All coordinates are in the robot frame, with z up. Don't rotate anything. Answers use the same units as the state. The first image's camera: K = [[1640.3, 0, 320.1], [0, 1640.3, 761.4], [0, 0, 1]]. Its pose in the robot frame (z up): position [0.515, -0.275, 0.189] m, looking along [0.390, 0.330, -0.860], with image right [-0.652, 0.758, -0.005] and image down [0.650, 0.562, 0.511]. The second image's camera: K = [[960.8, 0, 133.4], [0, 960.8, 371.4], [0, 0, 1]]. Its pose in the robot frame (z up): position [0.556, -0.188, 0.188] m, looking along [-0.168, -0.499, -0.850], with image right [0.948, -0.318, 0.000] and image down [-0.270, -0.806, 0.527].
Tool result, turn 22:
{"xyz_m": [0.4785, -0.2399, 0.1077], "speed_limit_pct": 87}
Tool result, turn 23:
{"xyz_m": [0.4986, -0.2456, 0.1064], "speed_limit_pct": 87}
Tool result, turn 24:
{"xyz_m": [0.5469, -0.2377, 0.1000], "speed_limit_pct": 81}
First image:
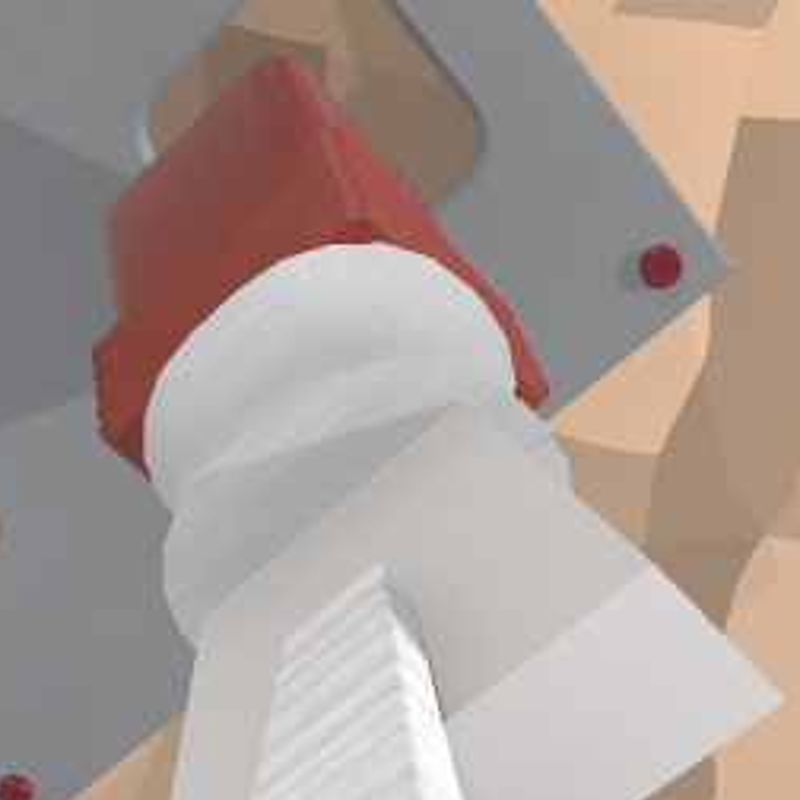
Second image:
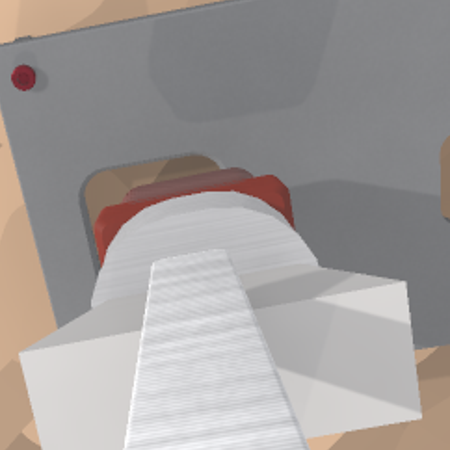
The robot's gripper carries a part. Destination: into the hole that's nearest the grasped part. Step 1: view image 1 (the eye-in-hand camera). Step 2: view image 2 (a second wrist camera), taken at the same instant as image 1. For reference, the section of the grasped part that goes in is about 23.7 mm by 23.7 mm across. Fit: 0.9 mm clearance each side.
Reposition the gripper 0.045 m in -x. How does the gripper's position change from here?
[-0.0450, 0.0000, 0.0000]
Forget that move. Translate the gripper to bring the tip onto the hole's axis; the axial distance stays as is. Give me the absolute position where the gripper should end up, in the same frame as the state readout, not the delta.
[0.5404, -0.2381, 0.1000]
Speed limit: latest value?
81%
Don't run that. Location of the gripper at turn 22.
[0.4785, -0.2399, 0.1077]
